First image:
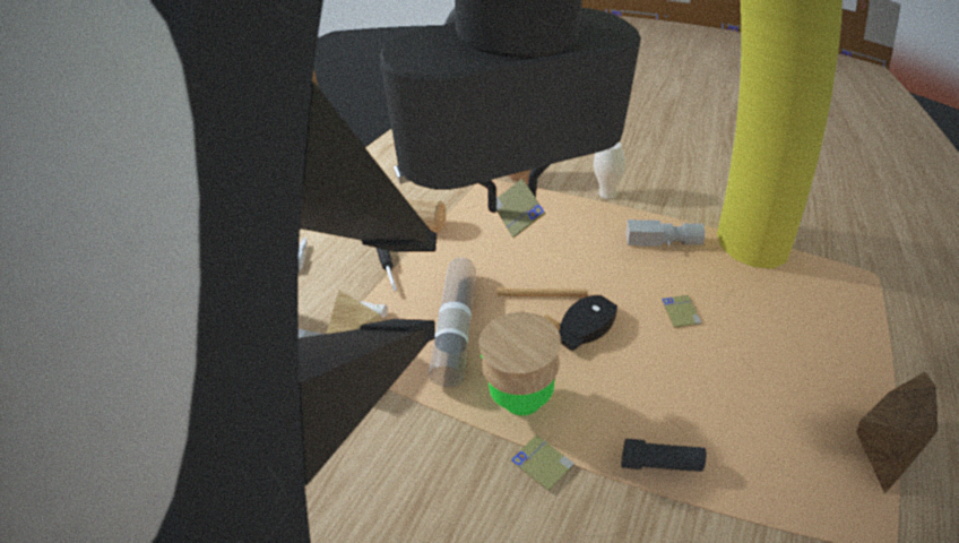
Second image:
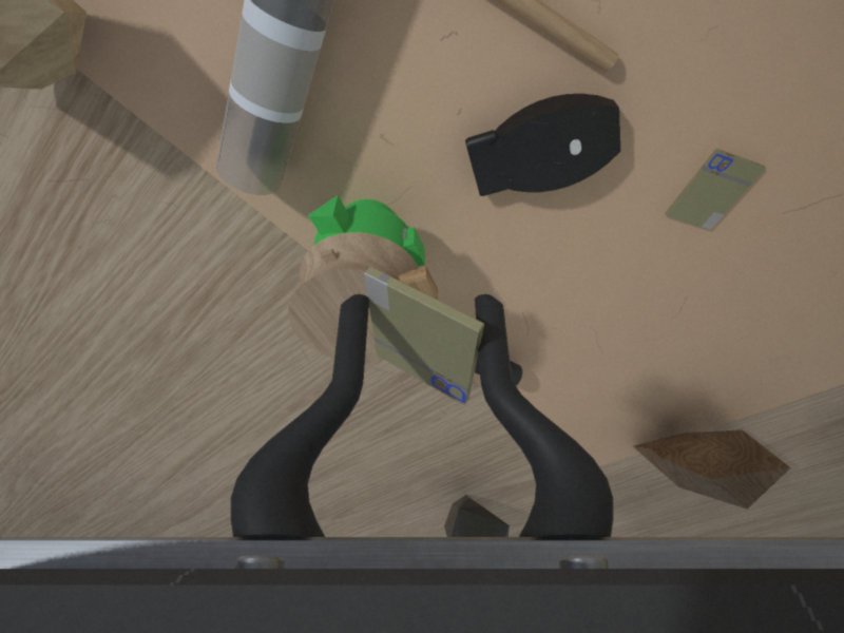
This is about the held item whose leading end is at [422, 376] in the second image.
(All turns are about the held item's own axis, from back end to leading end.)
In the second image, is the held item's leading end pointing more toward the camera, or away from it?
away
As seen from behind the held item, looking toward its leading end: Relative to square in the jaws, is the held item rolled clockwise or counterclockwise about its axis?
clockwise
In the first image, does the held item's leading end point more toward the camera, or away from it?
toward
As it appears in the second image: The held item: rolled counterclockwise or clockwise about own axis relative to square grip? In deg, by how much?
clockwise, 32 deg
